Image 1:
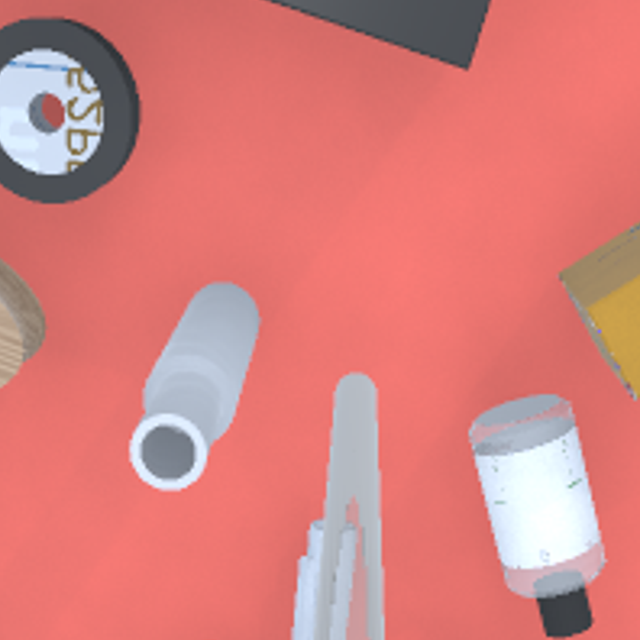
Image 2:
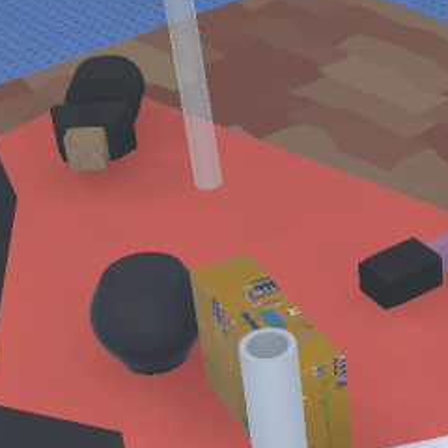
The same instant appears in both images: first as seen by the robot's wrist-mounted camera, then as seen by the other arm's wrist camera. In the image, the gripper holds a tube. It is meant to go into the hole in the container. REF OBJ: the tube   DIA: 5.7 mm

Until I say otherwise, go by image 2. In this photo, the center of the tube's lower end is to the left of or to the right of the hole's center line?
Left
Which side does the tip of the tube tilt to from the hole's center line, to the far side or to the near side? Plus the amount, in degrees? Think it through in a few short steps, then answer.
If it were straight, the tube would be seen about 60° from end-on
It's seen about 60° from end-on
Its rear end leans 60 - 60 = 0°
Answer: 0 degrees
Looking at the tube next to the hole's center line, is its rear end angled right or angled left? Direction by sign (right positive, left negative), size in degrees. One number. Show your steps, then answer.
Tip at (208, 182)
30 mm back along its center line: (187, 56)
If it were straight, that would be at (191, 55)
The difference has a component of 3.3 px left
At about 4.97 px/mm, that's 3.3 / 4.97 = 0.7 mm
Its rear end leans asin(0.7 / 30) = 1° that way, so its tip points right
Answer: -1
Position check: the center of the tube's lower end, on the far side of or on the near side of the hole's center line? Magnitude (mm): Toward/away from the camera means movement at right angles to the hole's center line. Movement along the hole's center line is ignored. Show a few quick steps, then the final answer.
Image 2: tip at (208, 182), hole at (267, 345)
Image 1: tip at (355, 393), hole at (168, 452)
Let g be the gap along the axis, d the offset away from image 2's camera, and s the offset to the right in image 2
s ≈ -7.8 mm
In image 2 it looks 36.1 mm out along the axis: 0.79 g + 0.61 d + 0.01 s = 36.1
In image 1 it looks 20.4 mm across the axis (right is positive): 0.81 d + 0.59 s = 20.4
Solving: g = 22.0 mm, d = 30.9 mm
Answer: 30.9 mm to the far side
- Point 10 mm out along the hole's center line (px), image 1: (161, 469)
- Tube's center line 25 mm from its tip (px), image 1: (354, 433)
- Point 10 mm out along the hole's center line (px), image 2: (262, 305)
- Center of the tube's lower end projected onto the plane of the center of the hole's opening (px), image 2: (220, 266)
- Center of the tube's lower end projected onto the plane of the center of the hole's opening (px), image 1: (355, 362)
